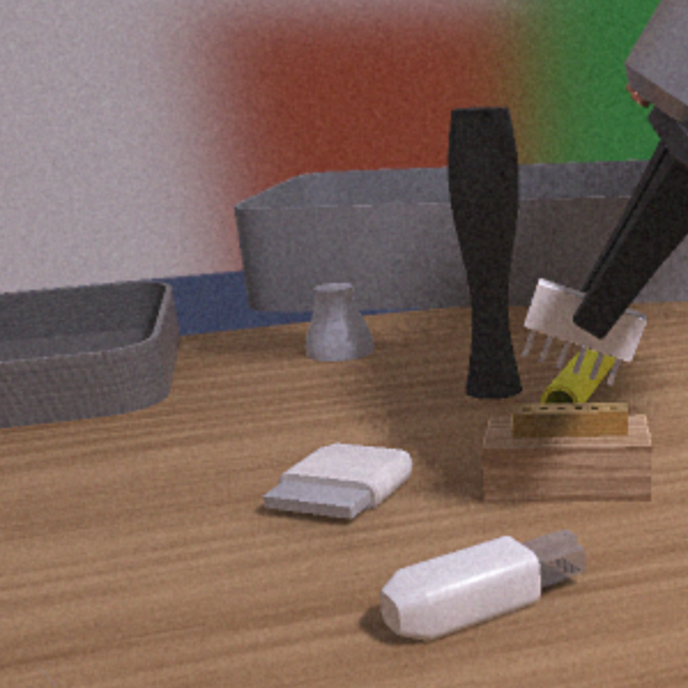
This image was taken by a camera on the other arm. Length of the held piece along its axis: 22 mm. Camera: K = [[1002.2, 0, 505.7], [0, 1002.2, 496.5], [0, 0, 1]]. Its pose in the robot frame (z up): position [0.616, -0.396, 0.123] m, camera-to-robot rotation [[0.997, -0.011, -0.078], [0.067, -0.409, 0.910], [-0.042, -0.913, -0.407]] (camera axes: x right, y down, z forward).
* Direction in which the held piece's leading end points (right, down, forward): [-0.31, 0.85, 0.43]
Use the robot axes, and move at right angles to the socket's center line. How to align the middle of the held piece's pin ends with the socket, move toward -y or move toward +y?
+y
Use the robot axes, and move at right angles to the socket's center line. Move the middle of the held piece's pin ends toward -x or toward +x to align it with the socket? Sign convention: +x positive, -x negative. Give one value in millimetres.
+0.5
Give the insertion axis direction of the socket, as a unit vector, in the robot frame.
[0.00, 0.00, -1.00]
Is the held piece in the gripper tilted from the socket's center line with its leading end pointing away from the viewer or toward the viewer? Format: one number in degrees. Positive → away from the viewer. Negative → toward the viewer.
+2
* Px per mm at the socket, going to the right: 3.4
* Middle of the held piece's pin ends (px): (566, 369)
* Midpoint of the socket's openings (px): (569, 408)
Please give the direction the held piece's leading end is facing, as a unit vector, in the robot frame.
[-0.35, 0.02, -0.94]
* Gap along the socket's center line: 13.7 mm
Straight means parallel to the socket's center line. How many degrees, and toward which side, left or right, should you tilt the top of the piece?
21 degrees, left
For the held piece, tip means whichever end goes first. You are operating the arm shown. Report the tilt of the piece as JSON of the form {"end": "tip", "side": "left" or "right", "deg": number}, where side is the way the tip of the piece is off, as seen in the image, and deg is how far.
{"end": "tip", "side": "left", "deg": 21}
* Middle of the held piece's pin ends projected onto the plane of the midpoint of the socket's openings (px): (567, 415)
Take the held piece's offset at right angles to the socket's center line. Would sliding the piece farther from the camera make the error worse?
No
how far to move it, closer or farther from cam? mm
farther, 6.6 mm
